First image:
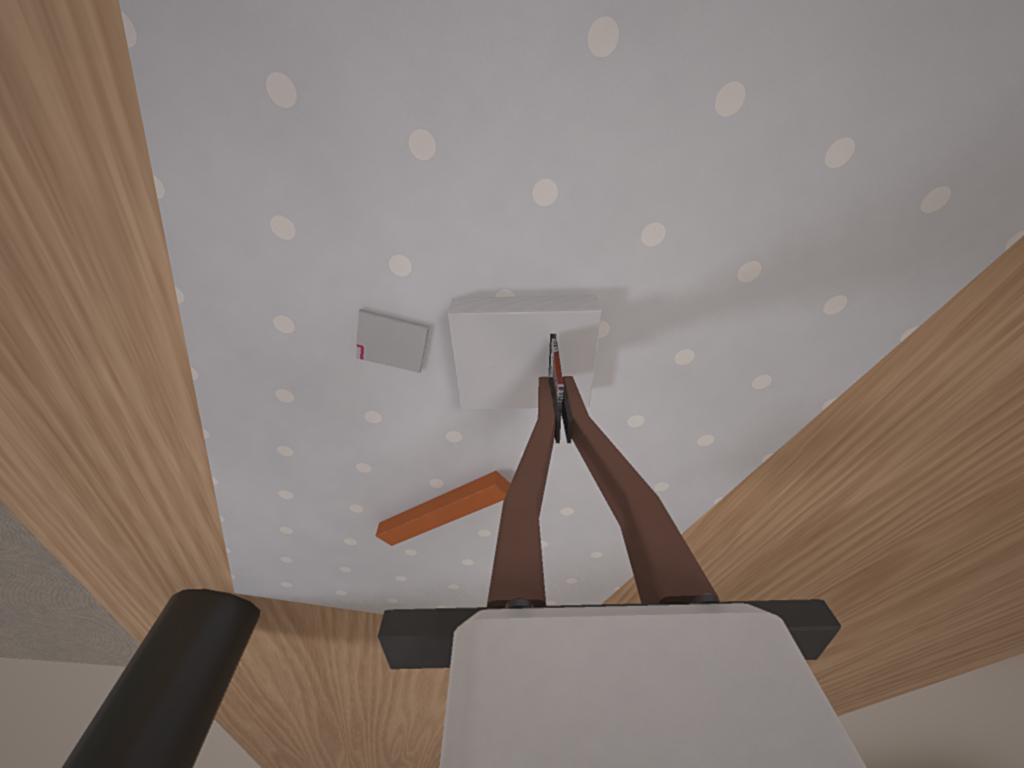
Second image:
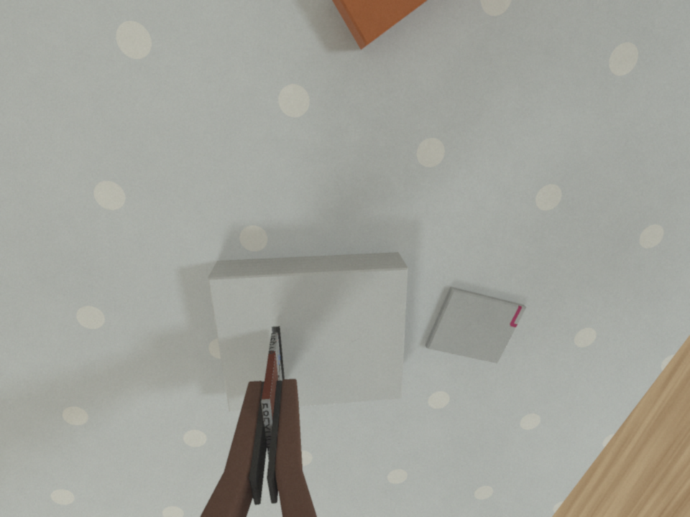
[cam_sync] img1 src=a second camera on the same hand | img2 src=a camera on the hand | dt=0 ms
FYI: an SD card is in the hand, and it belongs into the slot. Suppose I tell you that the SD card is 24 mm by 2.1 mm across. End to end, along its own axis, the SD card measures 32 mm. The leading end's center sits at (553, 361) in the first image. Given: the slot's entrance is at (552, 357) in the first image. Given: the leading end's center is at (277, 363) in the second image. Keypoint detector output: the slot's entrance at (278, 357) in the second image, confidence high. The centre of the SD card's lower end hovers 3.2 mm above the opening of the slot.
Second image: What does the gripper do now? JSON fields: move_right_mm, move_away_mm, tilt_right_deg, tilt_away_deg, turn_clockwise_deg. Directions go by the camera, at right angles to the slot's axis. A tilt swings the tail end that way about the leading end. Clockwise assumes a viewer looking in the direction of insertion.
{"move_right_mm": 0.2, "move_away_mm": -0.1, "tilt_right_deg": 0, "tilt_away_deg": 0, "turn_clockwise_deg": 0}
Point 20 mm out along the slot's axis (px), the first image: (555, 385)
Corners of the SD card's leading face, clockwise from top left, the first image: (551, 338), (556, 338), (554, 382), (549, 382)
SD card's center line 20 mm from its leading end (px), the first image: (556, 390)
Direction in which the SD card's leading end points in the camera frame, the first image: [0.01, -0.63, 0.78]
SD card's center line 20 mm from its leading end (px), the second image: (273, 405)
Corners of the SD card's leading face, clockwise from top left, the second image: (271, 332), (277, 332), (283, 391), (277, 391)
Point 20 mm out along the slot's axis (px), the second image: (274, 397)
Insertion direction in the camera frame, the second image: [-0.09, -0.37, 0.92]
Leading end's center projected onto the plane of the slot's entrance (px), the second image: (278, 357)
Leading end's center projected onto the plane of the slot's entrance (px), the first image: (552, 357)
